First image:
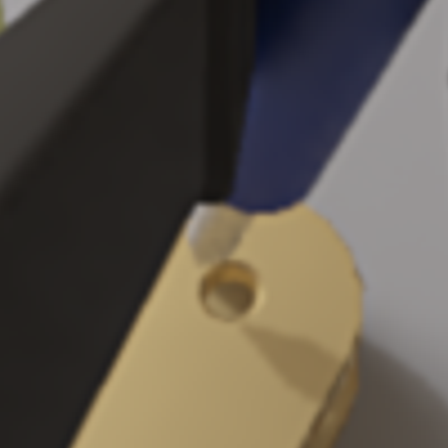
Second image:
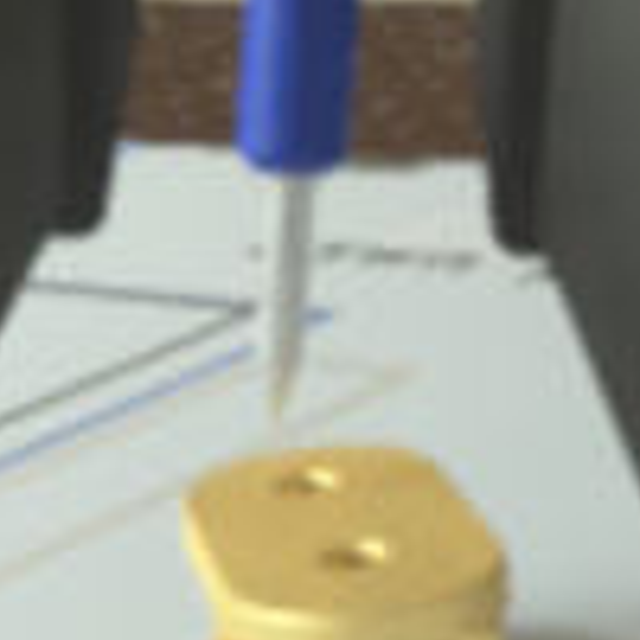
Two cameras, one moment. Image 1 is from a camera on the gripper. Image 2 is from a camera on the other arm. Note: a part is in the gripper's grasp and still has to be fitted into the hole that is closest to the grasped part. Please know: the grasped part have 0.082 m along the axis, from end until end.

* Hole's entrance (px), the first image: [231, 290]
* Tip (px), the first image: [199, 264]
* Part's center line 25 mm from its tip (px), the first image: [245, 174]
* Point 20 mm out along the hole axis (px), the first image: [223, 222]
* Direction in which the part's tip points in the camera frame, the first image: [-0.27, 0.45, 0.85]
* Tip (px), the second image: [273, 423]
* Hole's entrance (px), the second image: [304, 483]
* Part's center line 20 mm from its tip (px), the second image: [286, 246]
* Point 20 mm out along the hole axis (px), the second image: [283, 313]
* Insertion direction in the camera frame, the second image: [0.11, 0.98, 0.15]
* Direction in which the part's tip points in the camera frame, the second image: [-0.07, 1.00, 0.01]
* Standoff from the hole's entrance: 8 mm
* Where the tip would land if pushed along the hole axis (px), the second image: [282, 491]
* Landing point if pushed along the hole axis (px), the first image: [203, 290]
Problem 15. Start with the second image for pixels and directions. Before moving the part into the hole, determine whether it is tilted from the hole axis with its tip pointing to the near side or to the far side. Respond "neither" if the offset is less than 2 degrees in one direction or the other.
Near side
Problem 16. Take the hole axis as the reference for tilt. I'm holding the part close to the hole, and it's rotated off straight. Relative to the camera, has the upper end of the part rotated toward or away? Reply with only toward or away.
away
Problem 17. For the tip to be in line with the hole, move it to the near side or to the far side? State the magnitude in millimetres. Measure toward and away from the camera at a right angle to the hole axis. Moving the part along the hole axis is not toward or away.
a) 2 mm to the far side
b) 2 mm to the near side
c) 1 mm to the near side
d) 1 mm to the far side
a
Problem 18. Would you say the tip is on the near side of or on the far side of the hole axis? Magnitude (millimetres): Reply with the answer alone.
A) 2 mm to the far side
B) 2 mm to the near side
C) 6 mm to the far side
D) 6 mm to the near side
B
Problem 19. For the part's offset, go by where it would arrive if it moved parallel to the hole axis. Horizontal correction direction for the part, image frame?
right
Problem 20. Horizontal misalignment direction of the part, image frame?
left
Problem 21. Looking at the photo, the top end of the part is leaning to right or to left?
right
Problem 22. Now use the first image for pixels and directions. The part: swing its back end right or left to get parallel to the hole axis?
Left
